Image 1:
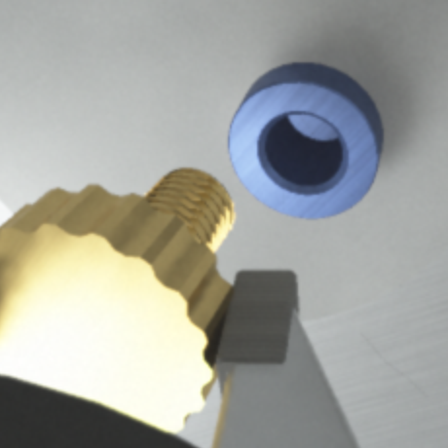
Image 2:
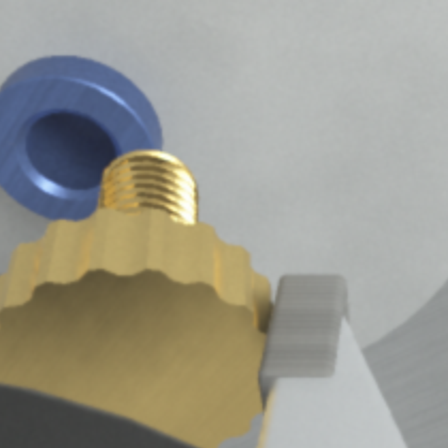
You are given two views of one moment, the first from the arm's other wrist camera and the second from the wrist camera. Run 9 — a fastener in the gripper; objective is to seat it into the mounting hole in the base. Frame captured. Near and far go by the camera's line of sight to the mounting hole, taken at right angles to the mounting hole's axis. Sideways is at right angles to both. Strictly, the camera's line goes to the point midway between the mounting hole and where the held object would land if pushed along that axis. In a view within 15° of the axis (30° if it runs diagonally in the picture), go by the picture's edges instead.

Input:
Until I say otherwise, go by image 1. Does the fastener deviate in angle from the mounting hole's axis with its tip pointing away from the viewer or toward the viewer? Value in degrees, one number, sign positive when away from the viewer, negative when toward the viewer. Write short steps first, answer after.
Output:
Tip at (195, 204)
30 mm back along its center line: (127, 288)
If it were straight, that would be at (141, 302)
The difference has a component of 5.5 px toward the viewer
At about 4.54 px/mm, that's 5.5 / 4.54 = 1.2 mm
Its rear end leans asin(1.2 / 30) = 2° that way, so its tip points away from the viewer
Answer: 2

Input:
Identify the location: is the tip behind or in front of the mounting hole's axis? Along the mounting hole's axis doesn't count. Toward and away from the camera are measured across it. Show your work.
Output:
Image 1: tip at (195, 204), mounting hole at (302, 154)
Image 2: tip at (151, 187), mounting hole at (70, 156)
Let g be the gap along the axis, d the offset away from image 1's camera, and s the offset to the right in image 1
s ≈ -14.6 mm
In image 1 it looks 16.2 mm out along the axis: 0.5 g + 0.86 d + 0.08 s = 16.2
In image 2 it looks -0.6 mm out along the axis: 0.52 g - 0.85 d + 0.09 s = -0.6
Solving: g = 17.6 mm, d = 9.9 mm
Answer: Behind

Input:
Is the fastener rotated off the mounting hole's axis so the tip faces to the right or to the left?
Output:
Right

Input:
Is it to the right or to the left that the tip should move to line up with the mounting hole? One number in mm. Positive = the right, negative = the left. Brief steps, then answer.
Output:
Tip at (195, 204), mounting hole at (302, 154)
Gap along the axis ≈ 17.5 mm
Pushed straight in, it lands at (219, 160)
Its miss has a component of 72.7 px to the left
Scale that way ≈ 4.99 px/mm
Offset = 72.7 / 4.99 = 14.6 mm
Answer: 14.6

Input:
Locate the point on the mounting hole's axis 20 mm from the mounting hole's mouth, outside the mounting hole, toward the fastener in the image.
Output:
(282, 206)

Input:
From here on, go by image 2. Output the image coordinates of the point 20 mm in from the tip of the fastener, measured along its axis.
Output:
(145, 261)

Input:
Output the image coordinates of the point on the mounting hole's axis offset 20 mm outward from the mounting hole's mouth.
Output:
(45, 213)

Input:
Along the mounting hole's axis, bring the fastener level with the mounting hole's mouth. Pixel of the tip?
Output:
(163, 139)
